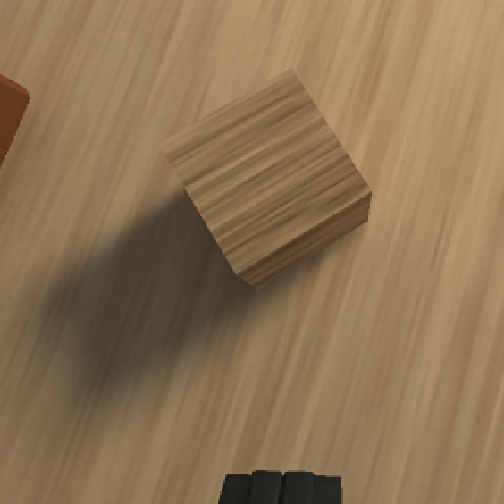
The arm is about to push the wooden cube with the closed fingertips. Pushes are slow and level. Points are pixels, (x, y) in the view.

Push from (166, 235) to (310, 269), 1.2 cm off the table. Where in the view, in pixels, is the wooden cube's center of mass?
(273, 185)

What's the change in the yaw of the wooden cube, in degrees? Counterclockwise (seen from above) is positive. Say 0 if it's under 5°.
37
